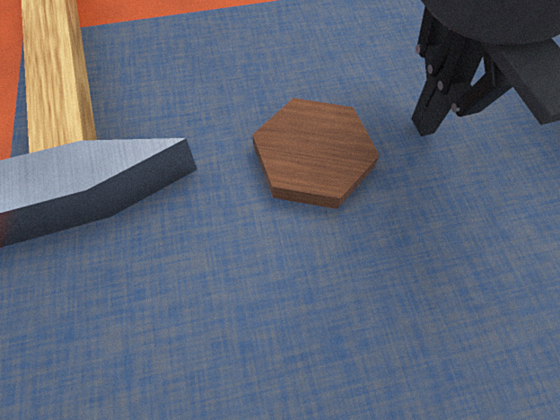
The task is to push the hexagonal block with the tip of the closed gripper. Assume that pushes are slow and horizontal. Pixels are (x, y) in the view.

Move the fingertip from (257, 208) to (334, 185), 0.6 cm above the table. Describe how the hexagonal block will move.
It slides, and turns counterclockwise by about 35° (seen from above).
